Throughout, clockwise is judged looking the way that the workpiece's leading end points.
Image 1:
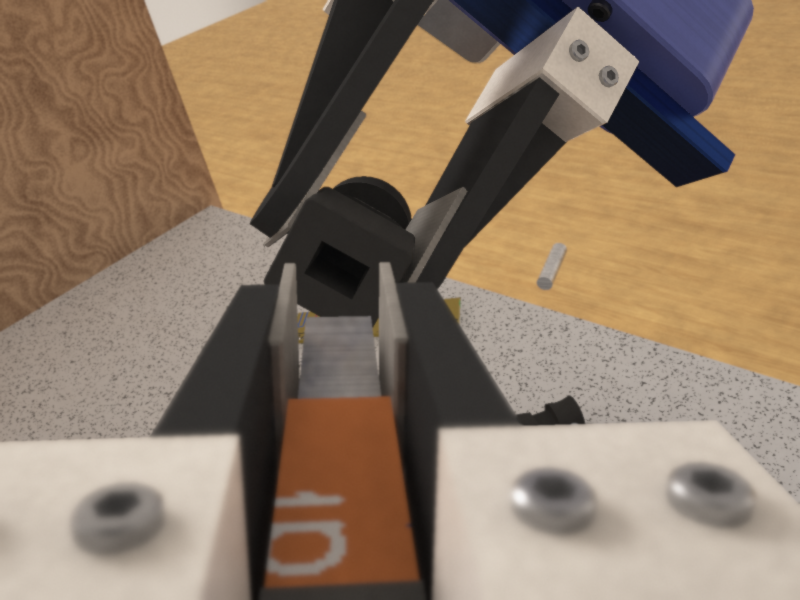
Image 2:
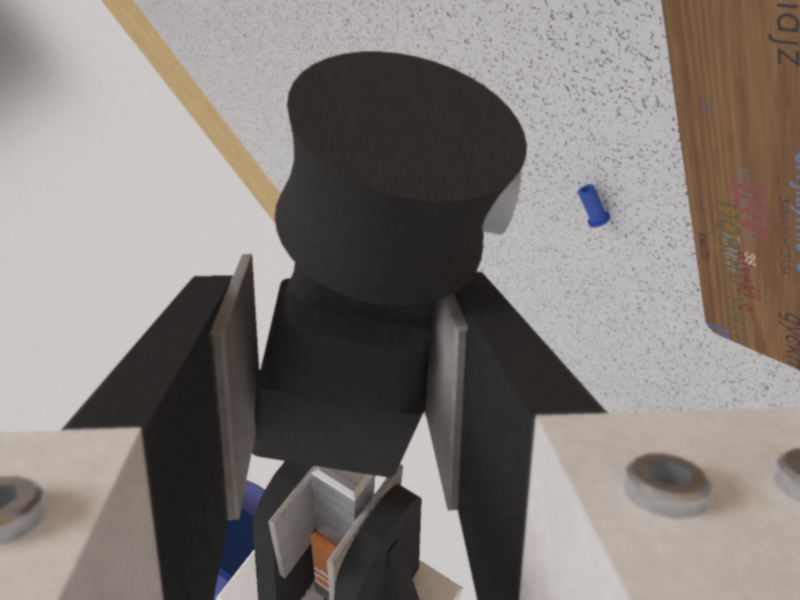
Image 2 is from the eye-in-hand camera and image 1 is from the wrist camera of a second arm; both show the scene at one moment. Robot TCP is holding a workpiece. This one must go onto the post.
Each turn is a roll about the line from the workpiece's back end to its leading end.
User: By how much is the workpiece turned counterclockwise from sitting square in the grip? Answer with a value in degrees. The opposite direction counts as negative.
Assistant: -8

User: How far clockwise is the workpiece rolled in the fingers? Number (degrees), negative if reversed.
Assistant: 8
